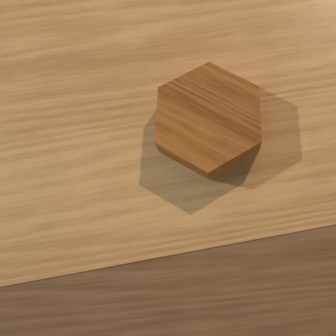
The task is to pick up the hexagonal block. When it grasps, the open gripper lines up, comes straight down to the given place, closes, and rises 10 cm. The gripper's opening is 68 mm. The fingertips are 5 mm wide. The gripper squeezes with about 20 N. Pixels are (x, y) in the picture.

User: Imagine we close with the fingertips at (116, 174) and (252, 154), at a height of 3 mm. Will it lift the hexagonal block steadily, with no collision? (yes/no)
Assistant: no
